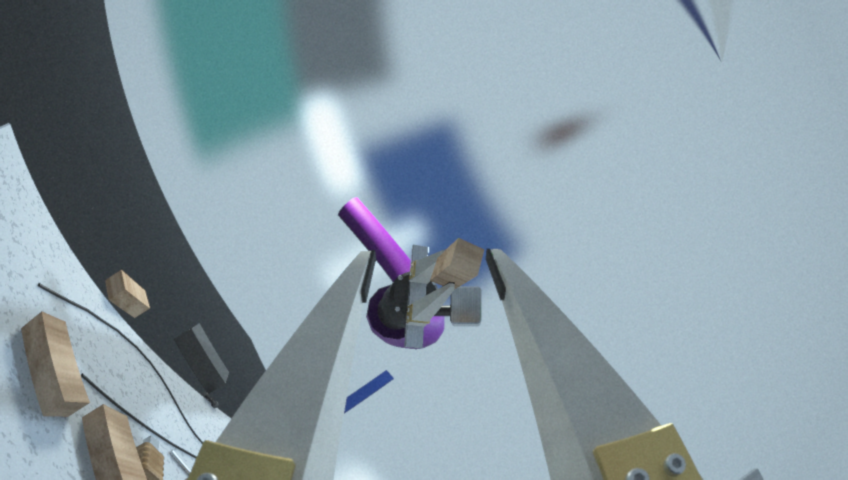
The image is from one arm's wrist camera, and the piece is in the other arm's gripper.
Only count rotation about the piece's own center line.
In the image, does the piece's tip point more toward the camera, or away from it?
toward
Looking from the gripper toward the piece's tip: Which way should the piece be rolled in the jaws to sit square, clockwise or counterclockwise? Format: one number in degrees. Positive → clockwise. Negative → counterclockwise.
+15
